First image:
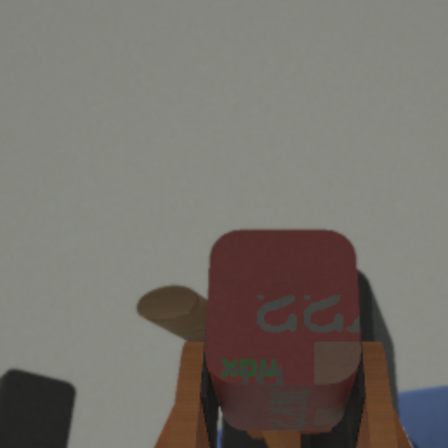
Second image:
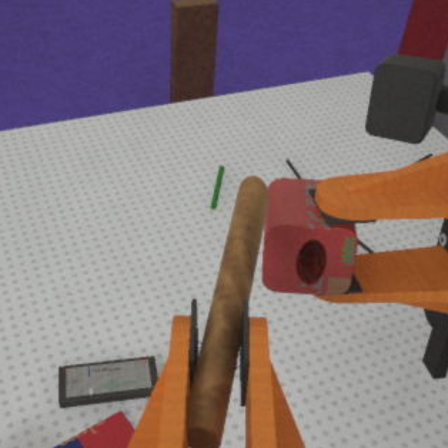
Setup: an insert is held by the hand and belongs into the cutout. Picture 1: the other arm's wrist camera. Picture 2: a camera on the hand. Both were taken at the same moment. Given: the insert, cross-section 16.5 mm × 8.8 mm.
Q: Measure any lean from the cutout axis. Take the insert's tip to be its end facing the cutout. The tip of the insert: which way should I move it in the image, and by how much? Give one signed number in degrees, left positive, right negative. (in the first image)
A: -20°
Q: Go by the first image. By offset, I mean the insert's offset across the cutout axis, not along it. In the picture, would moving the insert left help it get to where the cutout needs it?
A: No
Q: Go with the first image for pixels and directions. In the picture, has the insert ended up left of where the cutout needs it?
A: Yes
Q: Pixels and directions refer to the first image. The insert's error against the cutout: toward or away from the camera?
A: Away
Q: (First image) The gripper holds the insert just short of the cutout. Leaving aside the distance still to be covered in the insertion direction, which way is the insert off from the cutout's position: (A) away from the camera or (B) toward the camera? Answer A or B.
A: A
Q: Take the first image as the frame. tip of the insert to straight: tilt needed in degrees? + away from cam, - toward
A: +2°
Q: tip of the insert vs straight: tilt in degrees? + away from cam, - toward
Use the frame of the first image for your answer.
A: -2°
